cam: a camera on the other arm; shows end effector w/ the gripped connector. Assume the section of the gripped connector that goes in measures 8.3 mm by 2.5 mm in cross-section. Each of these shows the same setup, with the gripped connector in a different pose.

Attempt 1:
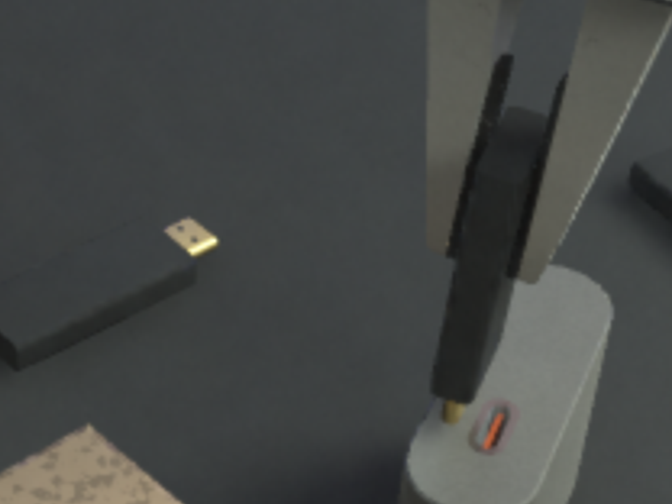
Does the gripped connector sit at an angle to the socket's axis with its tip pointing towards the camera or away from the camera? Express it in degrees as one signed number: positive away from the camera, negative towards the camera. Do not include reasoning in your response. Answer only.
0
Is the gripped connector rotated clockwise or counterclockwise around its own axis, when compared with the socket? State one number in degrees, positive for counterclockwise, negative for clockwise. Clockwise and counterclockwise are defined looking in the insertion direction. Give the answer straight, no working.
1
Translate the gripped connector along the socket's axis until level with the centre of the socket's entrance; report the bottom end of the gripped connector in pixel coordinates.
[455, 413]
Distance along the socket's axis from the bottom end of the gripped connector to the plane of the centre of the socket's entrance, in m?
0.001 m

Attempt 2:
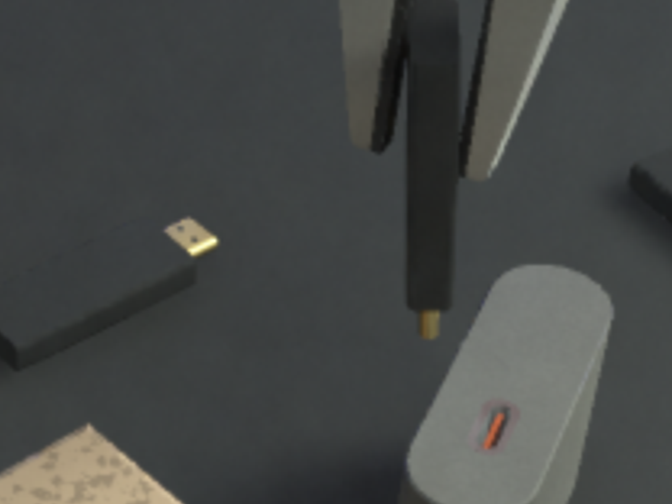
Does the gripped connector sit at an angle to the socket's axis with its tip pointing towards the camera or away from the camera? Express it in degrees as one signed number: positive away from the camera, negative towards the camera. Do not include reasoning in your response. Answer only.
-1
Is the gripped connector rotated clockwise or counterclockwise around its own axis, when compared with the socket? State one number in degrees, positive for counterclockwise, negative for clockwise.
20
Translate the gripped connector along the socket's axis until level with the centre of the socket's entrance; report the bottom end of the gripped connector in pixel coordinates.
[418, 390]
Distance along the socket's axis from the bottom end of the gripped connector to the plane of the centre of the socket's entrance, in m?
0.012 m

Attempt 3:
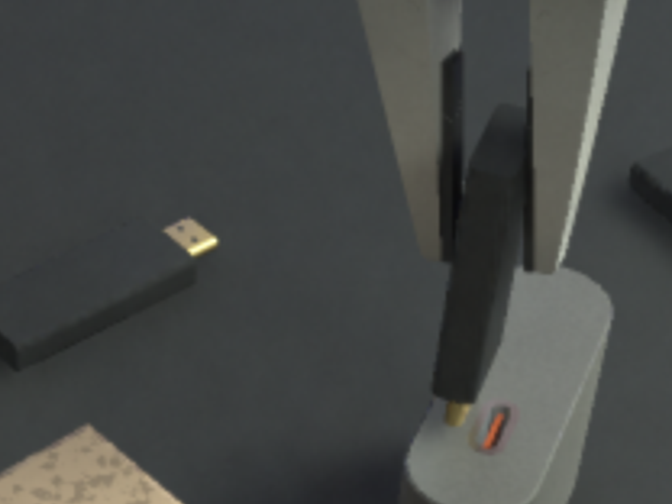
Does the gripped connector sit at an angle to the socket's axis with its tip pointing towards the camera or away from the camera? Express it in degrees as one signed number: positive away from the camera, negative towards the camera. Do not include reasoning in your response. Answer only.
-1
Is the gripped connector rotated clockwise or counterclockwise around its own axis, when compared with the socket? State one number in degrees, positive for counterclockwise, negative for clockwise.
2
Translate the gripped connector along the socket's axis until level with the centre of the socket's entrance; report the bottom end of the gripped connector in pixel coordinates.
[458, 414]
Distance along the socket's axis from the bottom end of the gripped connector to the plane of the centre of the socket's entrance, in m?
0.001 m

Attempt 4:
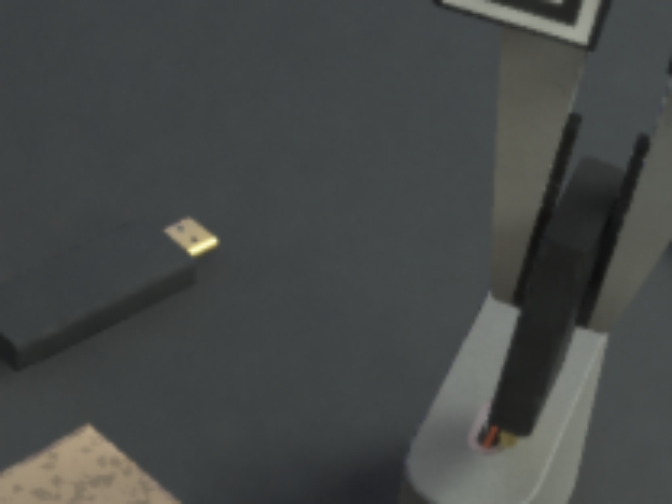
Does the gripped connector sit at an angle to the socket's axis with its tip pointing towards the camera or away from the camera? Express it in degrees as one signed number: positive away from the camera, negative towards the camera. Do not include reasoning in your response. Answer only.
9
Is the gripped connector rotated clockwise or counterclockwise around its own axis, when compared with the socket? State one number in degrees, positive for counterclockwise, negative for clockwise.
-1
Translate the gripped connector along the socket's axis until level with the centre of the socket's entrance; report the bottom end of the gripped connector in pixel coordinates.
[514, 428]
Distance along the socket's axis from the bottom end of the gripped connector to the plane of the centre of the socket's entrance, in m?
0.001 m

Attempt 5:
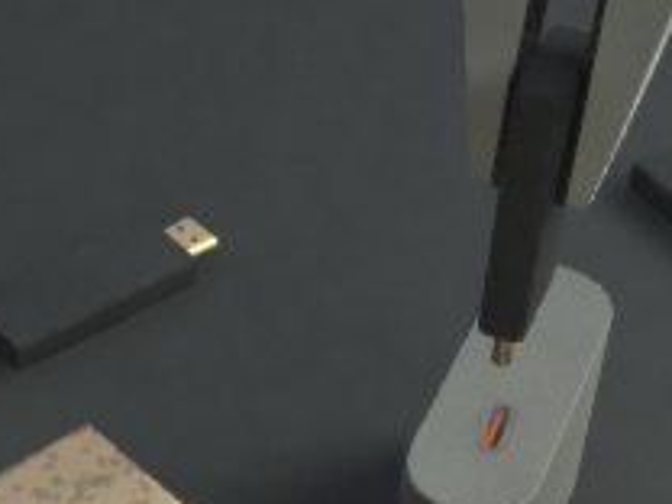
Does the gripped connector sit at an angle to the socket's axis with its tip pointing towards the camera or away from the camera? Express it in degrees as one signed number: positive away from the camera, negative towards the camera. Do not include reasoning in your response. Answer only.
0
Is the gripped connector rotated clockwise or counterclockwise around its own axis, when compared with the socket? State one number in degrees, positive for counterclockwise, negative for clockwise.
0
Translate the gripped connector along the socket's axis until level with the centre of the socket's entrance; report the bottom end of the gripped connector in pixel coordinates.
[493, 426]
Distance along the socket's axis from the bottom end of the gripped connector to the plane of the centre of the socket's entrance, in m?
0.014 m

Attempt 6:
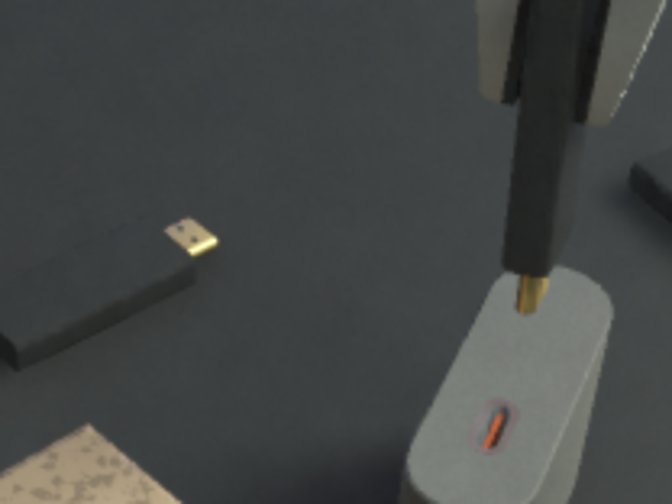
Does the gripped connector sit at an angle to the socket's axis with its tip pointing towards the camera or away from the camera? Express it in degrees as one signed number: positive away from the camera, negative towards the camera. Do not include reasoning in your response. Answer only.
-10
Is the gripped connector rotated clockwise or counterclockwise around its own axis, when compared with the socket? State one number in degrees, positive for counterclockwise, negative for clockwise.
2
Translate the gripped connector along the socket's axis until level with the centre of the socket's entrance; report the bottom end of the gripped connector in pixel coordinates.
[507, 432]
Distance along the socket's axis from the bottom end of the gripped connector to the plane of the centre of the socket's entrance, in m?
0.023 m

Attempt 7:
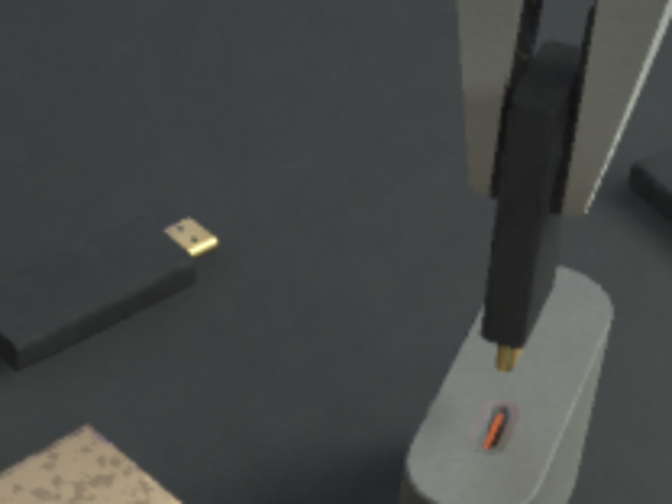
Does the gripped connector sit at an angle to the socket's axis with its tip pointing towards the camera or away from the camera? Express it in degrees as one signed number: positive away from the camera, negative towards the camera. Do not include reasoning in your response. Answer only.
0
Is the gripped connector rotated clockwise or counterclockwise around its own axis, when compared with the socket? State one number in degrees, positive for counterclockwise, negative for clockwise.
0
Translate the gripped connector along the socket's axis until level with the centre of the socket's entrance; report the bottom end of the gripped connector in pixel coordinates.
[502, 400]
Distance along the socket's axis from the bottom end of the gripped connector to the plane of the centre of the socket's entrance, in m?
0.008 m

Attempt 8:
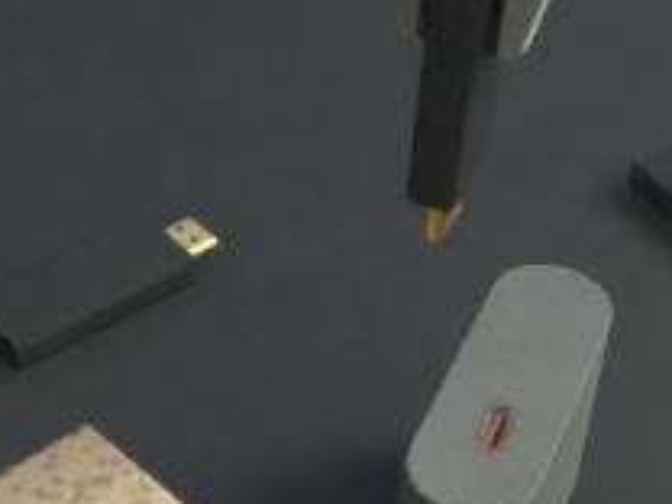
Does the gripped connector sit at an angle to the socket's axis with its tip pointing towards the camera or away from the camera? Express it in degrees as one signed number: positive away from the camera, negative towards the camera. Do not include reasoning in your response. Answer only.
0
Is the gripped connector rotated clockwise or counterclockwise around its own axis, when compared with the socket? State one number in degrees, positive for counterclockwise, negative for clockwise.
0
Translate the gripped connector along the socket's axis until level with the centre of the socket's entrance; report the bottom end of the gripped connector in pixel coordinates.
[412, 433]
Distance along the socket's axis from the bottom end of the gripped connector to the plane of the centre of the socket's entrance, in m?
0.035 m
